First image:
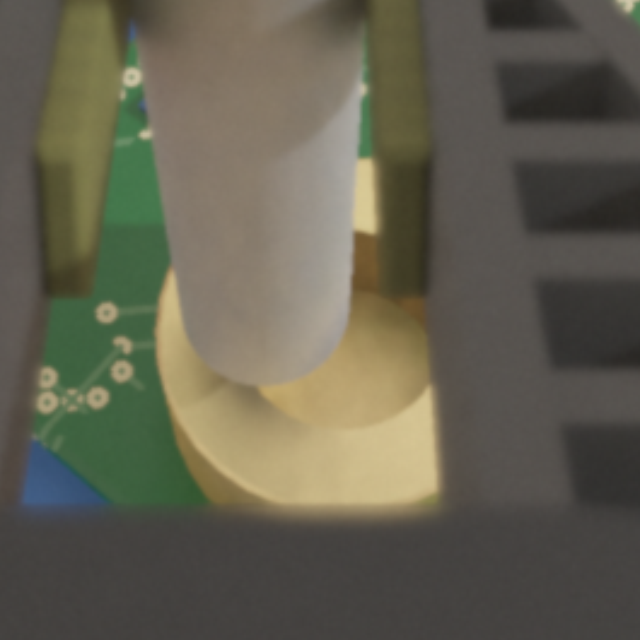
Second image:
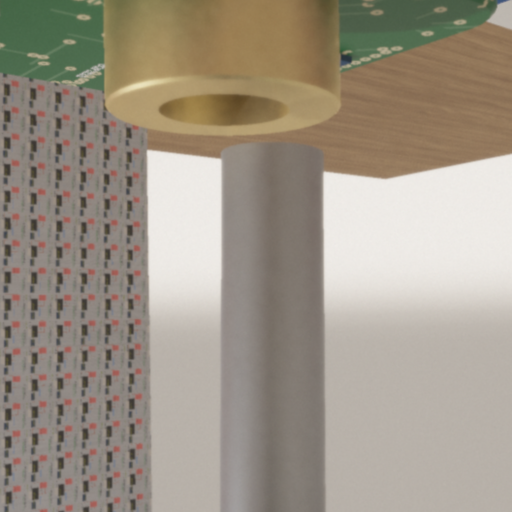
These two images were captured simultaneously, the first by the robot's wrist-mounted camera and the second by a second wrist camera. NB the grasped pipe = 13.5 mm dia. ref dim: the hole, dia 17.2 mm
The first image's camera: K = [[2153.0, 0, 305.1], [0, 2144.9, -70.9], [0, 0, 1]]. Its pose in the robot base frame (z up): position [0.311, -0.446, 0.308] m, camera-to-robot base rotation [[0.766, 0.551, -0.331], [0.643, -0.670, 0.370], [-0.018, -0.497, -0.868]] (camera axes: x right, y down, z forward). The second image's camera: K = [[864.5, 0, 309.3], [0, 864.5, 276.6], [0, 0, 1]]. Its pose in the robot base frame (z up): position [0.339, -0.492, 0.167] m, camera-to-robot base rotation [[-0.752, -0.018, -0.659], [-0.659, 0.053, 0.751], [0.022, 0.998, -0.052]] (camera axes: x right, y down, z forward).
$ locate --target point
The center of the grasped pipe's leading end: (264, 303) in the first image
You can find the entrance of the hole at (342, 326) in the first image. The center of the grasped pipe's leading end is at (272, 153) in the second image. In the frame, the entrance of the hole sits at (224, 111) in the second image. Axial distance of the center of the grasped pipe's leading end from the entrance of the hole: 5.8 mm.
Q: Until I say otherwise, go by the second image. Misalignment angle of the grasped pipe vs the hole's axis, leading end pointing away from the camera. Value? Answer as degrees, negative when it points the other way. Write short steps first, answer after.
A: Leading end at (272, 153)
30 mm back along its center line: (272, 383)
If it were straight, that would be at (277, 382)
The difference has a component of 0.4 px nearer to the camera
At about 0.57 px/mm, that's 0.4 / 0.57 = 0.7 mm
Its tail end leans asin(0.7 / 30) = 1° that way, so its leading end points further from the camera
Final answer: +1
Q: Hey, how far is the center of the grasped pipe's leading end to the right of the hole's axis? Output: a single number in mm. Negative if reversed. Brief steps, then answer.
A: Leading end at (272, 153), hole at (224, 111)
Gap along the axis ≈ 5.8 mm
Pushed straight in, it lands at (271, 110)
Its miss has a component of 47.1 px to the right
Scale that way ≈ 7.6 px/mm
Offset = 47.1 / 7.6 = 6.2 mm
Final answer: +6.2
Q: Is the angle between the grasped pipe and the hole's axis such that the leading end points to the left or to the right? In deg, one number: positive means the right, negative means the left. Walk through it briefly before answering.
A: Leading end at (272, 153)
30 mm back along its center line: (272, 383)
If it were straight, that would be at (277, 382)
The difference has a component of 4.4 px to the left
At about 7.73 px/mm, that's 4.4 / 7.73 = 0.6 mm
Its tail end leans asin(0.6 / 30) = 1° that way, so its leading end points to the right
Final answer: +1
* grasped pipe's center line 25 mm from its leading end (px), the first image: (258, 188)
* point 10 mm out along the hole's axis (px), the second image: (225, 186)
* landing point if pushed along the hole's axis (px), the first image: (267, 328)
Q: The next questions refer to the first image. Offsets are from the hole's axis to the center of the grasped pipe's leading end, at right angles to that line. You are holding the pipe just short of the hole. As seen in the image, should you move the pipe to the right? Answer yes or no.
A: Yes
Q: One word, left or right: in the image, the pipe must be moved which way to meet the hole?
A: right
